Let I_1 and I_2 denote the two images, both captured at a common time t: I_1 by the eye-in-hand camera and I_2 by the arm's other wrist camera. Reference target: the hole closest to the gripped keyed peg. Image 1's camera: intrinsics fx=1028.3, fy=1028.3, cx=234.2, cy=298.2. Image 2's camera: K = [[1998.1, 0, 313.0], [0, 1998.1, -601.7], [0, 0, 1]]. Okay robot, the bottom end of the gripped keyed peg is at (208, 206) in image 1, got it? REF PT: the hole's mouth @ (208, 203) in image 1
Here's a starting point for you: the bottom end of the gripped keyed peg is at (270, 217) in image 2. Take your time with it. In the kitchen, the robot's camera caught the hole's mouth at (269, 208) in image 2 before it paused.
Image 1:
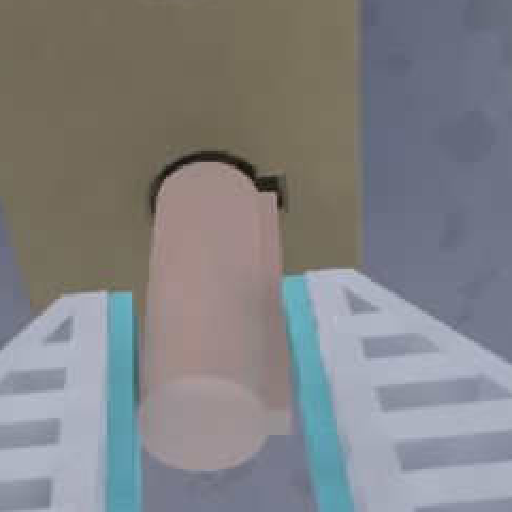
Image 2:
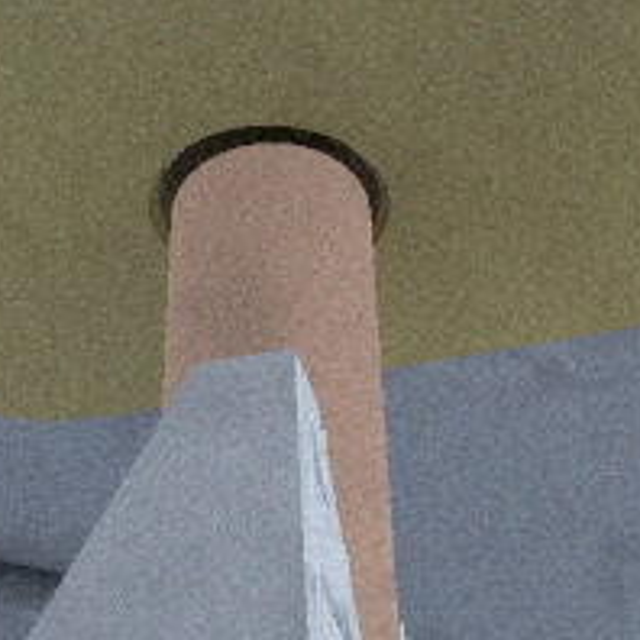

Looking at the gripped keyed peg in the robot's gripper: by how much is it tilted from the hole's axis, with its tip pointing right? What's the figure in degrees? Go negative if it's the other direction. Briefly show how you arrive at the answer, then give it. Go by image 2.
Tip at (270, 217)
10 mm back along its center line: (272, 377)
If it were straight, that would be at (267, 389)
The difference has a component of 5.3 px right
At about 20.16 px/mm, that's 5.3 / 20.16 = 0.3 mm
Its rear end leans asin(0.3 / 10) = 2° that way, so its tip points left
=> -2
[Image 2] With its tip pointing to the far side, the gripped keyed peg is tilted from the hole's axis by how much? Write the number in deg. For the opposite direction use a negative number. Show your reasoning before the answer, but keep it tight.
If it were straight, the gripped keyed peg would be seen about 52° from end-on
It's seen about 47° from end-on
Its rear end leans 52 - 47 = 5° to the near side, so its tip points to the far side
=> 5
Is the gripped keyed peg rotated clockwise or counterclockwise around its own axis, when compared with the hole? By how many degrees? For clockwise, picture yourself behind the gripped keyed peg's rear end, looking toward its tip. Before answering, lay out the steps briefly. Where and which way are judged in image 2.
Across its tip, its midline runs from (175, 236) to (366, 198)
Matched to the hole, that would run from (176, 238) to (365, 195)
So it's rolled about 2° clockwise
=> 2° clockwise
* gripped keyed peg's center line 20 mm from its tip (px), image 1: (204, 332)
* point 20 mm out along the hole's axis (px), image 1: (222, 334)
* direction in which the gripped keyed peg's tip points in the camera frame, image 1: [0.00, -0.62, 0.78]
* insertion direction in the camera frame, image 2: [0.00, -0.50, 0.87]
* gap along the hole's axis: 0.6 mm
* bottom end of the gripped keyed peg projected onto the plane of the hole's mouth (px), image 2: (271, 207)
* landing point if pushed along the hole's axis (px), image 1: (208, 202)
